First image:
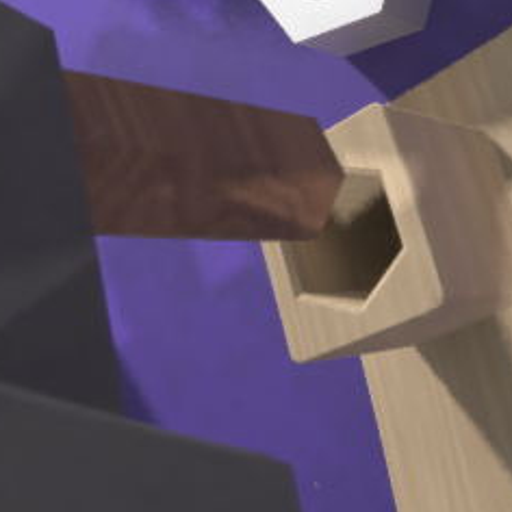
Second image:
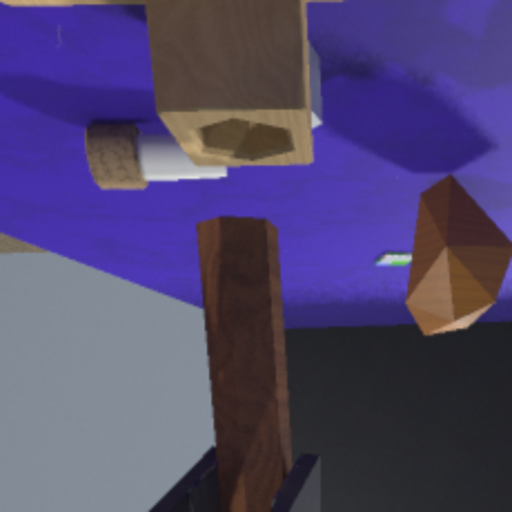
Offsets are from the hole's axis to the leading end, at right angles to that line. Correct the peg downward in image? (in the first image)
Yes
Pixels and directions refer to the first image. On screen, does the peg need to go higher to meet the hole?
No
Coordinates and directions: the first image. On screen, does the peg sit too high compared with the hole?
Yes
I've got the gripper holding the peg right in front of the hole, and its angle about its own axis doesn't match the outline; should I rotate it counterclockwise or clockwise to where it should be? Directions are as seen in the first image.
Rotate it 10° clockwise.
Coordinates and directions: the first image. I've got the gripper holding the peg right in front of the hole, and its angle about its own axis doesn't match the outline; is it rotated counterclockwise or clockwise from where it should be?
It's rotated 10° counterclockwise from where it should be.
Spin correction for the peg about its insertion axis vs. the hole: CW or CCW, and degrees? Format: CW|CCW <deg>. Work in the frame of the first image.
CW 10
